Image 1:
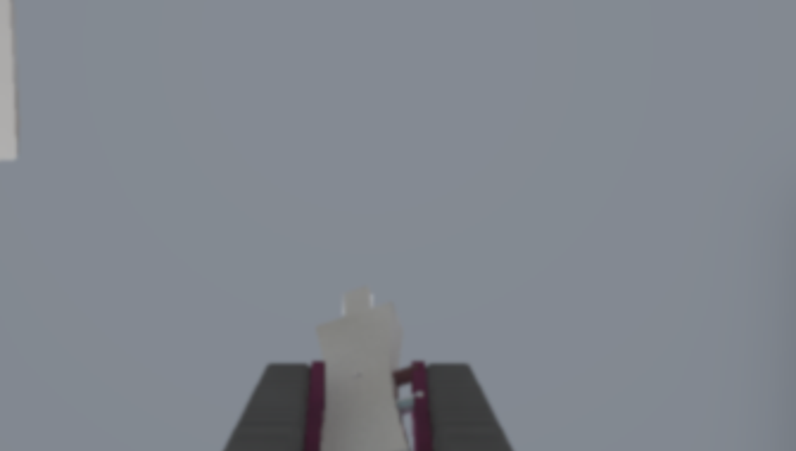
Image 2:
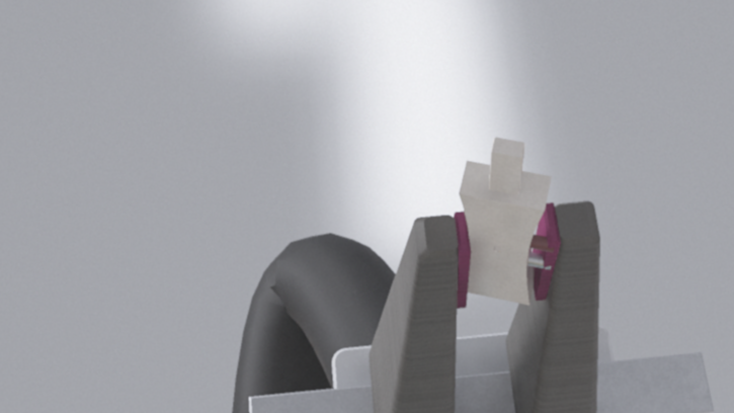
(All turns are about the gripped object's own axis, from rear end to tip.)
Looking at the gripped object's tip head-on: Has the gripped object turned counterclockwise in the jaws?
No

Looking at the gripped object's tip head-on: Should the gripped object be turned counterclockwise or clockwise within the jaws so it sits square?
Counterclockwise

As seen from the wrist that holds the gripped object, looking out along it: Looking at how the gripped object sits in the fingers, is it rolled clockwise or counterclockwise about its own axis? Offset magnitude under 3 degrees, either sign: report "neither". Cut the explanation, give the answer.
Counterclockwise

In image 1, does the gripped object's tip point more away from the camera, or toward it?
Away

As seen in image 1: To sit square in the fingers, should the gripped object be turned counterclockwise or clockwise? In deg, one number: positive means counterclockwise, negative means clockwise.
-19
